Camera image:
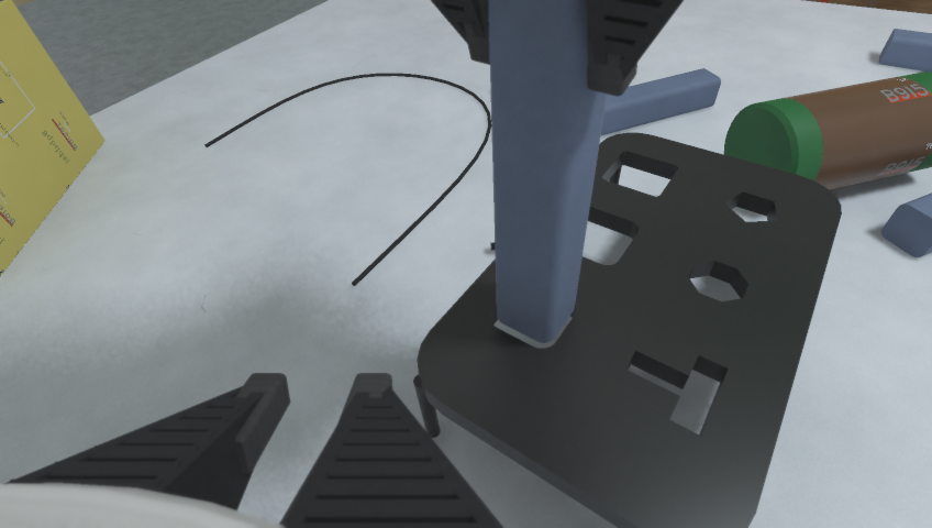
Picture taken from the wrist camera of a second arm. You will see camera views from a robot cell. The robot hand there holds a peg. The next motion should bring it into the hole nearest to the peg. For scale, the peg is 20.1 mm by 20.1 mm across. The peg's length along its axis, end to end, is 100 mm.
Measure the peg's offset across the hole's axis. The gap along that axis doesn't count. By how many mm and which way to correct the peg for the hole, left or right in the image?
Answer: 0.7 mm left

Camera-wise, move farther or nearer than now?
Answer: Farther

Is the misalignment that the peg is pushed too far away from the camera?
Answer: No

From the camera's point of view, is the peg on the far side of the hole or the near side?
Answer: The near side
